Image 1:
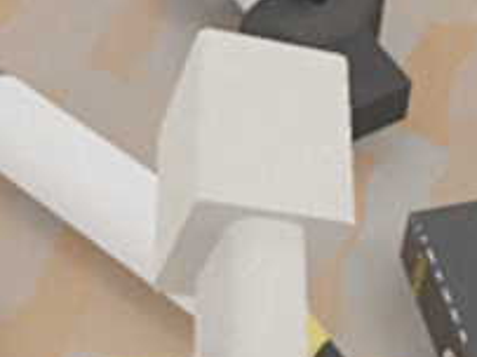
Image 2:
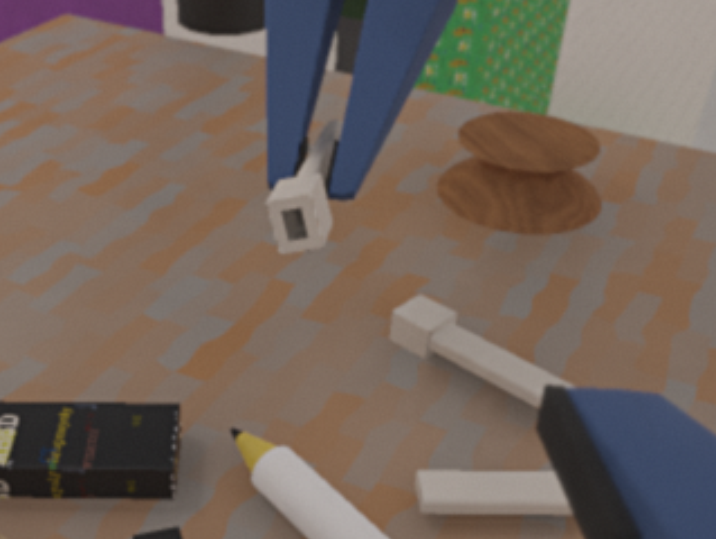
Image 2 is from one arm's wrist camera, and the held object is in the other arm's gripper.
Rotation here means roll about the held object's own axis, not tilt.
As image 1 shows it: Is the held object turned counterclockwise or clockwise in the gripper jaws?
Clockwise
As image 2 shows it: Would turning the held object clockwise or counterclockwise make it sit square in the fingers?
Clockwise
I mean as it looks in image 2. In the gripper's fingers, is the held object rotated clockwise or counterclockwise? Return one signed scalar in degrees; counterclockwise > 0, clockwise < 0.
16.9
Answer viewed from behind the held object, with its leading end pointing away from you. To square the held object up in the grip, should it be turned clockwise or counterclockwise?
Counterclockwise
